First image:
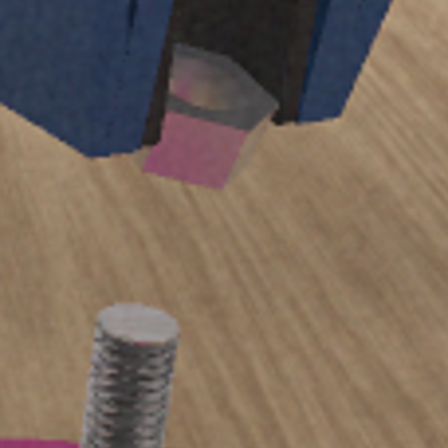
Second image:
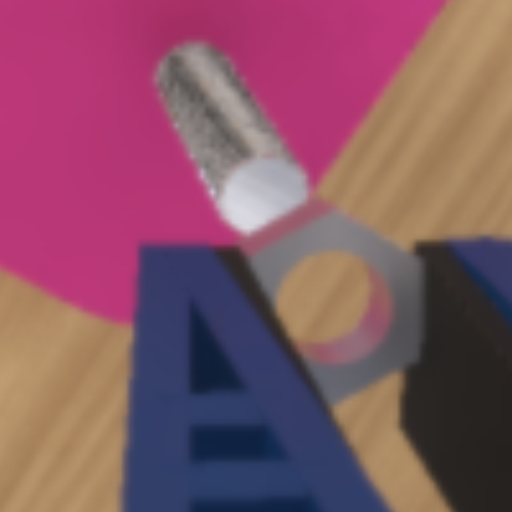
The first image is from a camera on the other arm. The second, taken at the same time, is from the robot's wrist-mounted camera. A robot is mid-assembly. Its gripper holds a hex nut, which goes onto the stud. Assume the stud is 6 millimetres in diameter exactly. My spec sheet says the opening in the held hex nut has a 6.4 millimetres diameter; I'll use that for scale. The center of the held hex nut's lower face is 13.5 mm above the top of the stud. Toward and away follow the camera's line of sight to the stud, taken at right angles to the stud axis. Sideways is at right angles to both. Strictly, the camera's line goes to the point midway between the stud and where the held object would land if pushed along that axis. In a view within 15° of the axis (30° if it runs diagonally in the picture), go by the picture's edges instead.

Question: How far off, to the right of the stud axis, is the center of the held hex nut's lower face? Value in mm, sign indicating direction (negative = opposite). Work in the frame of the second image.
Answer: -0.3
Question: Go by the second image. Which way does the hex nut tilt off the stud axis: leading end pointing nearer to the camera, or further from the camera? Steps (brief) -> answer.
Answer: Leading end at (314,288)
10 mm back along its center line: (354,328)
If it were straight, that would be at (366,376)
The difference has a component of 44.1 px nearer to the camera
At about 16.41 px/mm, that's 44.1 / 16.41 = 2.7 mm
Its tail end leans asin(2.7 / 10) = 16° that way, so its leading end points further from the camera
So: further
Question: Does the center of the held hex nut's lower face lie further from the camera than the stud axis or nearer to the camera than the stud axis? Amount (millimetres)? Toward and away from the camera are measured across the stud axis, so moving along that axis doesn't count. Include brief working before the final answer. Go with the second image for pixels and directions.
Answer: The second image: leading end at (314,288), stud at (264,197)
The first image: leading end at (172,144), stud at (138,321)
Let g be the gap along the axis, d the offset away from the second image's camera, and s the offset to the right in the second image
s ≈ -0.3 mm
In the second image it looks 6.0 mm out along the axis: 0.48 g + 0.88 d = 6.0
In the first image it looks 12.2 mm out along the axis: 0.9 g + 0.13 d - 0.41 s = 12.2
Solving: g = 13.5 mm, d = -0.5 mm
So: nearer, 0.5 mm
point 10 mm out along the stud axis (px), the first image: (156,190)
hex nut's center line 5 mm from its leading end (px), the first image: (199,84)
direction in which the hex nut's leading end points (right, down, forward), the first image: [-0.24, 0.81, 0.53]
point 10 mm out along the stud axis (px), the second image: (306,267)
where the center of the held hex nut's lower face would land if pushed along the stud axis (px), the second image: (257,192)
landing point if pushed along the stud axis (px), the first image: (147,322)
